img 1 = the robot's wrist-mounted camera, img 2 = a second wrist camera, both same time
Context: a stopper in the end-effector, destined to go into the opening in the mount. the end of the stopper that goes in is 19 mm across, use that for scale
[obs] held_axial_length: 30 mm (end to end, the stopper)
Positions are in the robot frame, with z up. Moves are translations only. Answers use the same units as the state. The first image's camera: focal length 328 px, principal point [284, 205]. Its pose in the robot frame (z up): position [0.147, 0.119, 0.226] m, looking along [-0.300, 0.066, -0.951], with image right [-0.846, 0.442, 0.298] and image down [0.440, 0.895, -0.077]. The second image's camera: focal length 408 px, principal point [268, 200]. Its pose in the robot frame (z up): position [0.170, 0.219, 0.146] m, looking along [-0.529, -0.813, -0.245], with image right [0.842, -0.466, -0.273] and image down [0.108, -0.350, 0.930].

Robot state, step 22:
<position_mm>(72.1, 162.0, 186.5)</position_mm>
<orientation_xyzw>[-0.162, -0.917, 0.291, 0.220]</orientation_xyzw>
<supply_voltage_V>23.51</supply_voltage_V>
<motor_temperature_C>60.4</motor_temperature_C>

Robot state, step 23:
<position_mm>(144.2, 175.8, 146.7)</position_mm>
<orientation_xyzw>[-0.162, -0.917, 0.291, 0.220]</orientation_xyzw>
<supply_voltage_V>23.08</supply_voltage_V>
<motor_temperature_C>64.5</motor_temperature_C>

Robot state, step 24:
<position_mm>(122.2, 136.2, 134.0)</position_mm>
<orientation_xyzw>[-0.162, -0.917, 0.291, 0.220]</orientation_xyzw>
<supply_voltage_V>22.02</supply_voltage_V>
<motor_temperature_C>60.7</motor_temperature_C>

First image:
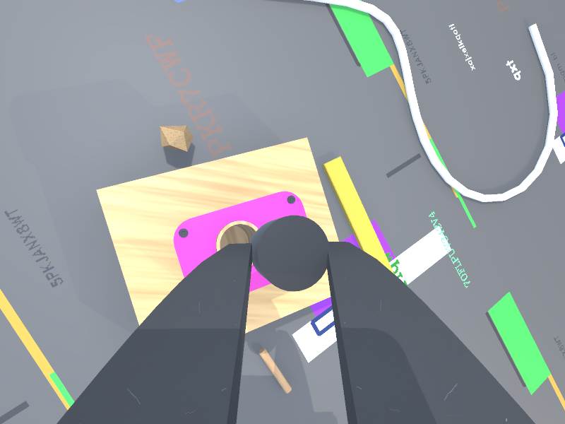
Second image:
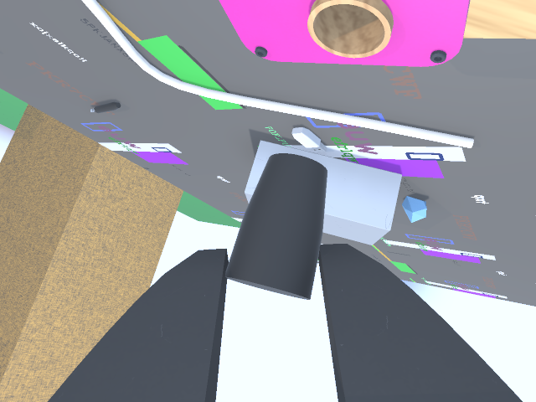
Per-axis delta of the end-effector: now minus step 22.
(50.1, -25.8, -52.5)
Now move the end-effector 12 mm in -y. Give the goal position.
(122.2, 124.2, 134.0)
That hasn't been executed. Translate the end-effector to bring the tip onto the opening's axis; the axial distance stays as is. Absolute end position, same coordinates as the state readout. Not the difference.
(125.2, 134.9, 134.0)
